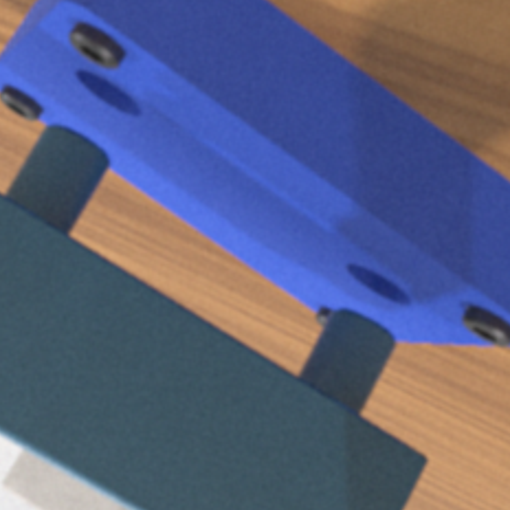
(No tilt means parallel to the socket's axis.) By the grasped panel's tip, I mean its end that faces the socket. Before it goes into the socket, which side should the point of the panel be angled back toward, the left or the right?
It should be angled back toward the right.
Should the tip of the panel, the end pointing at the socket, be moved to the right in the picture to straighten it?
Yes
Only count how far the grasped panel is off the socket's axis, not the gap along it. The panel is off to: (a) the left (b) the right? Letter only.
b
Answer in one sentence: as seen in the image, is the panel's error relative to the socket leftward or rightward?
Its error is rightward.
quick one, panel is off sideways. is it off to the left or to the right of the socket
to the right
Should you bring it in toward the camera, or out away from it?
Out away from it
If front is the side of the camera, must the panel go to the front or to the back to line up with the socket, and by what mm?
To the back, 3 mm.
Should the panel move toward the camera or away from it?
away
